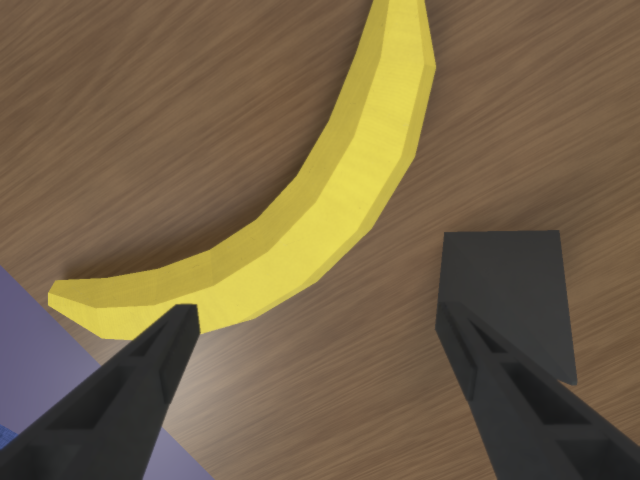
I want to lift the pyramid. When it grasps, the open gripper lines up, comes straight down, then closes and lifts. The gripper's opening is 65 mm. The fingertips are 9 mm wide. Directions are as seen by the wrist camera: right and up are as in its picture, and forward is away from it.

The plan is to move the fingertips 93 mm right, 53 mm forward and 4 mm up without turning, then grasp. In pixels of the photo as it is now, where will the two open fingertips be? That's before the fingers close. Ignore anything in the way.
(473, 285) and (638, 283)

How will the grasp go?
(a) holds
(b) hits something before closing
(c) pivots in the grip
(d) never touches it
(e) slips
a
